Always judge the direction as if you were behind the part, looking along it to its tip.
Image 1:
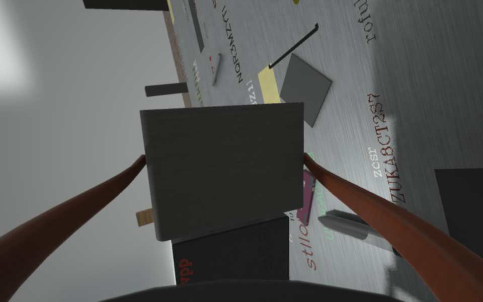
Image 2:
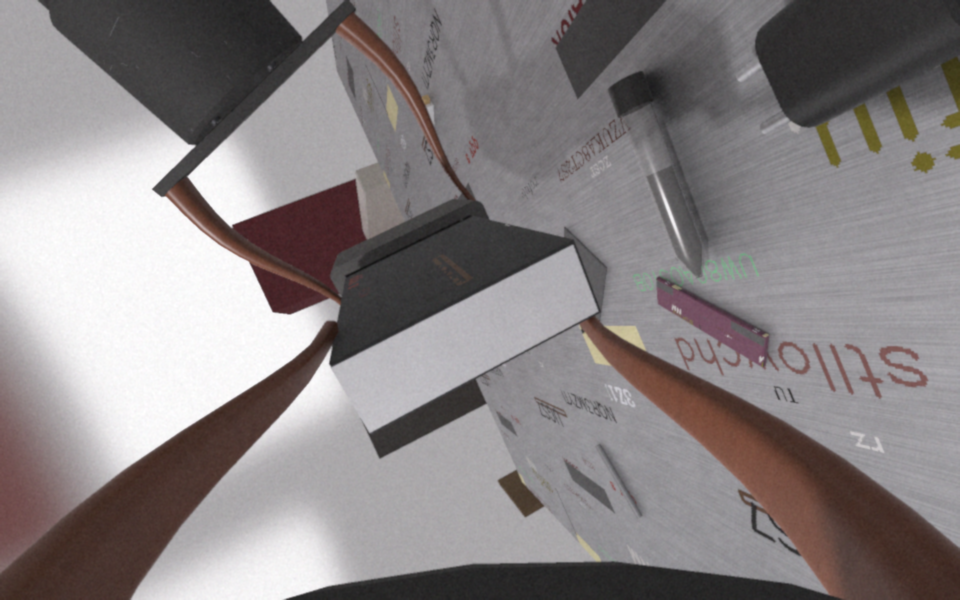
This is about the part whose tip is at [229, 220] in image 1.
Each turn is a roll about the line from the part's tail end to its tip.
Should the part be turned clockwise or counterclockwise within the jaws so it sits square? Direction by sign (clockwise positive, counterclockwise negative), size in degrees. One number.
22
